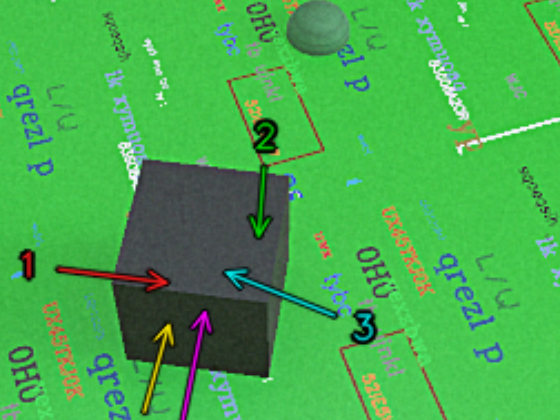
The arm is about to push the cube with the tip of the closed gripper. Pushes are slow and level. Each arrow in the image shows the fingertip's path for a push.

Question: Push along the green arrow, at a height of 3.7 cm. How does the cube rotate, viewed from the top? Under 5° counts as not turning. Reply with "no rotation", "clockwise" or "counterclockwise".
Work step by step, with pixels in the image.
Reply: The push goes from (264, 166) to (258, 235).
In the image, it goes mostly down.
The center of mass is at (206, 269). Projected to the push's height, it's at (205, 260).
The push's line passes right of the center of mass.
Pushing down, right of the center of mass, turns it clockwise.
Answer: clockwise
